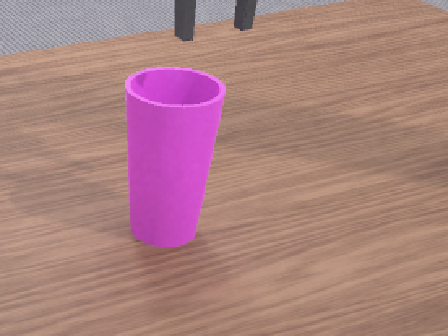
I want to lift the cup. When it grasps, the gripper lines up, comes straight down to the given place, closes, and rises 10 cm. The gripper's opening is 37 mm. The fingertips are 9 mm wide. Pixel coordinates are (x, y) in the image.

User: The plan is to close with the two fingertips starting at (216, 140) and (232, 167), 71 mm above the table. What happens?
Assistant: A finger hits the cup on the way in.
